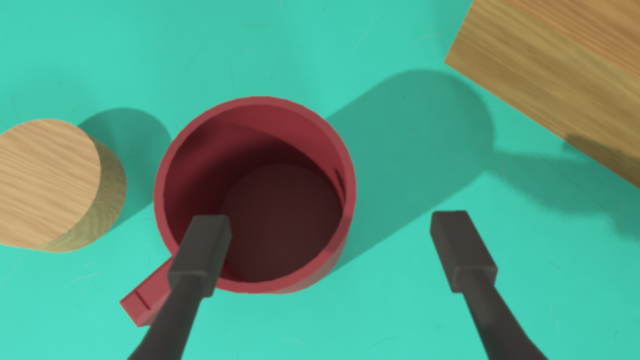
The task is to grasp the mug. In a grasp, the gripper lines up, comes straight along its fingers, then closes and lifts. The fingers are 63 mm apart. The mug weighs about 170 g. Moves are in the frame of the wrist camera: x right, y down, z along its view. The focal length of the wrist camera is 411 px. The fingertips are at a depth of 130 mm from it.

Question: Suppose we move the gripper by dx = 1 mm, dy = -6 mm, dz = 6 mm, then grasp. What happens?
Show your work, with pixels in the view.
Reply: Open fingertips: [238, 205] and [429, 200]
Their height above the table: 85 mm
Way in: clear.
Between the pads: nothing. They close 8 mm to the side of it.
Answer: The fingers miss it, and close on air.

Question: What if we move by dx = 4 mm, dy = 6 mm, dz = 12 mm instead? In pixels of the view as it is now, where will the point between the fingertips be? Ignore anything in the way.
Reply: [340, 237]

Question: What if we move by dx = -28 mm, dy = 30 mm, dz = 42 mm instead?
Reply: [260, 286]

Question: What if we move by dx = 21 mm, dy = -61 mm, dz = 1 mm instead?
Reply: [395, 33]

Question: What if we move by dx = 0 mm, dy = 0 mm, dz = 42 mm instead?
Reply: [327, 213]
